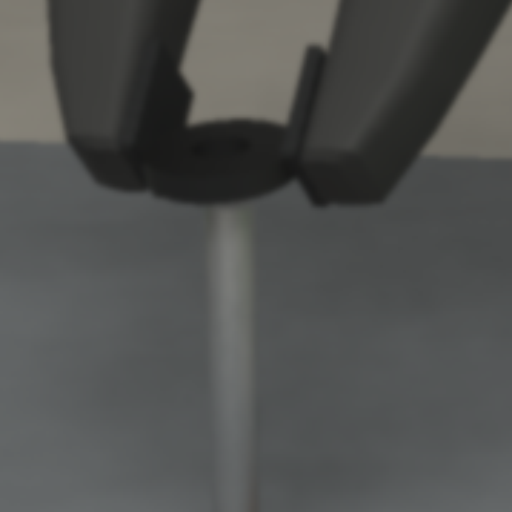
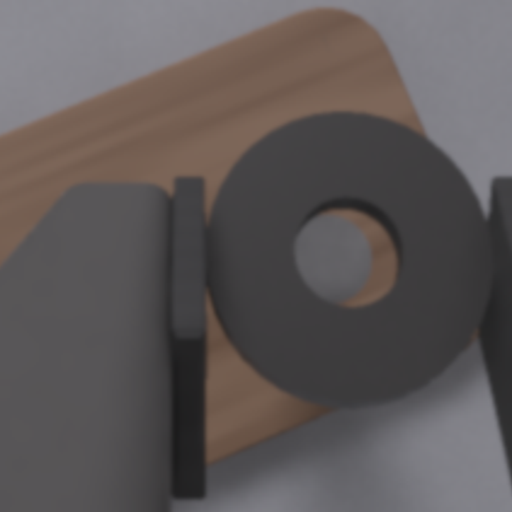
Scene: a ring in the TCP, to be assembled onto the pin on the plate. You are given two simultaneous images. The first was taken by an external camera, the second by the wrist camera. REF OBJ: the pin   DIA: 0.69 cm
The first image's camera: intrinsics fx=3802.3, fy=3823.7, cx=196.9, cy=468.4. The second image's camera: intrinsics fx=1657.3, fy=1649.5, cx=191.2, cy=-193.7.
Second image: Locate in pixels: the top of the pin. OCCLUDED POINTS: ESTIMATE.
(328, 259)
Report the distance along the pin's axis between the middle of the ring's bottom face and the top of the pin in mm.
4.1 mm
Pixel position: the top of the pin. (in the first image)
(229, 205)
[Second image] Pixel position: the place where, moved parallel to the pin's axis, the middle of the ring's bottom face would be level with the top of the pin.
(339, 261)
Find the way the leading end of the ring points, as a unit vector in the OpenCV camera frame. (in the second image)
[-0.01, 0.45, 0.89]
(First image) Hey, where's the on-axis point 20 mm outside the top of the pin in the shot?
(227, 60)
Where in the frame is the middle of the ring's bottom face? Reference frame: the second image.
(344, 262)
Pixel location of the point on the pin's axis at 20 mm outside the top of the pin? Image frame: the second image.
(352, 262)
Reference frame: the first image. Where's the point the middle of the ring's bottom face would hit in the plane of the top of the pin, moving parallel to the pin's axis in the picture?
(224, 205)
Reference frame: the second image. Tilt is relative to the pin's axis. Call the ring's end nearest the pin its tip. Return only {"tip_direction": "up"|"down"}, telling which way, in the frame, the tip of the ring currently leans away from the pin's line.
{"tip_direction": "down"}
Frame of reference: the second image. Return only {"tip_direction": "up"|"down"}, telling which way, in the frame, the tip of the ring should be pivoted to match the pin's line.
{"tip_direction": "up"}
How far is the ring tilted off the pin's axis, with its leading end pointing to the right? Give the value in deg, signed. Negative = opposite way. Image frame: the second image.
0
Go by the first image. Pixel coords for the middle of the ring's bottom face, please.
(223, 175)
